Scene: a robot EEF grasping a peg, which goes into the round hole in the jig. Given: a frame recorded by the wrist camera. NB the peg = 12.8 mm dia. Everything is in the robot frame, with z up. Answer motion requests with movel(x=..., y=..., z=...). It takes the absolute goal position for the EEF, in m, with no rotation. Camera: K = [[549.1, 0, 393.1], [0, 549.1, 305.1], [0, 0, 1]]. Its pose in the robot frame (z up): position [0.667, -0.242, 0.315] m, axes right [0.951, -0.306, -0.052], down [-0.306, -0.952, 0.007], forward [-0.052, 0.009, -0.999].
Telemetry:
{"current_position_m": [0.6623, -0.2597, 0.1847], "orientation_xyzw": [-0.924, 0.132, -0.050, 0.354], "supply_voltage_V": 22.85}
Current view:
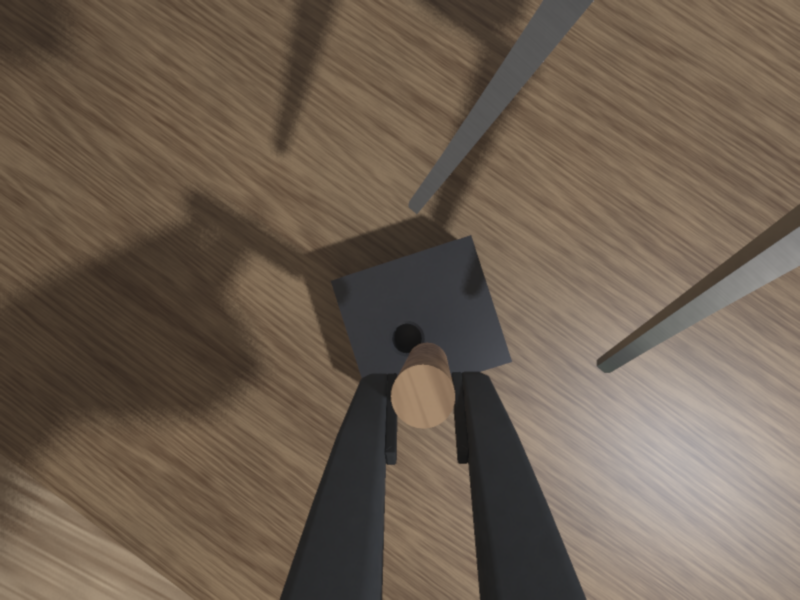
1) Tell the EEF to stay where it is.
movel(x=0.6623, y=-0.2597, z=0.1847)
